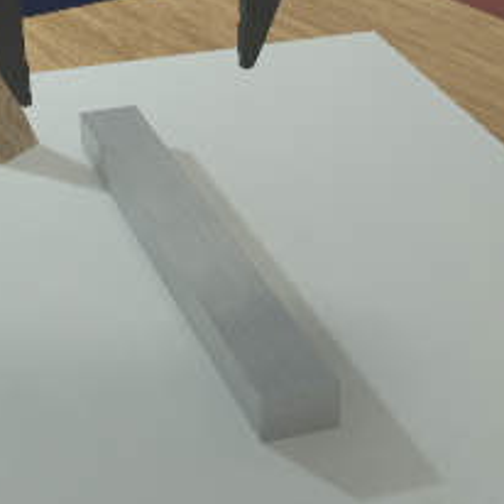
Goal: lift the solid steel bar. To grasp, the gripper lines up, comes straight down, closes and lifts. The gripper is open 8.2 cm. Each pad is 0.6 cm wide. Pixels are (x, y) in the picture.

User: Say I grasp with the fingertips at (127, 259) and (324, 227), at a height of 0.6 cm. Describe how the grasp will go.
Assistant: It's held firmly, and lifts cleanly.
